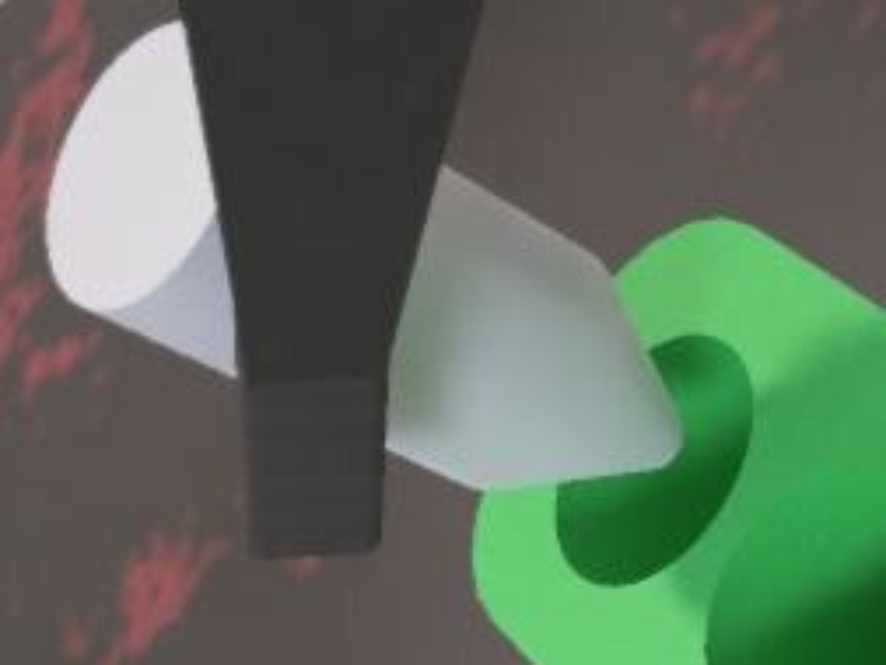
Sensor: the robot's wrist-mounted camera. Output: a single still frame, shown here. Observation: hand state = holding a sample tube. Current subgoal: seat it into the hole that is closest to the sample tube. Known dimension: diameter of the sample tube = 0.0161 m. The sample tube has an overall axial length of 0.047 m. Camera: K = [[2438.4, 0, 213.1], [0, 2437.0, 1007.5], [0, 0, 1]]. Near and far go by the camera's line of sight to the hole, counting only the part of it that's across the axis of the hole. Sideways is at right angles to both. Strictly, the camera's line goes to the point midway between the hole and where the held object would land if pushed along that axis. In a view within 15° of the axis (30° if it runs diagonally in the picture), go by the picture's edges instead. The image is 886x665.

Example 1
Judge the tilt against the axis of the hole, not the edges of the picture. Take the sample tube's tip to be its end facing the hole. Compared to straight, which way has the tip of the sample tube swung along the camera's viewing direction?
Away from the camera
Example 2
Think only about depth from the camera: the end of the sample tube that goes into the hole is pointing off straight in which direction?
Away from the camera
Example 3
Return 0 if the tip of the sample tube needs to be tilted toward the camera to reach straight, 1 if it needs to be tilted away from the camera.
0
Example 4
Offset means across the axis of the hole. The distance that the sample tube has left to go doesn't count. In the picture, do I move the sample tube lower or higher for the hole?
Move it lower in the picture.
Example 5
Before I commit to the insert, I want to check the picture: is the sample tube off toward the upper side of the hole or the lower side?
It's off toward the upper side in the picture.
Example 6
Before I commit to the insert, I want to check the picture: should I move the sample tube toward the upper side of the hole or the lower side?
Move it toward the lower side in the picture.
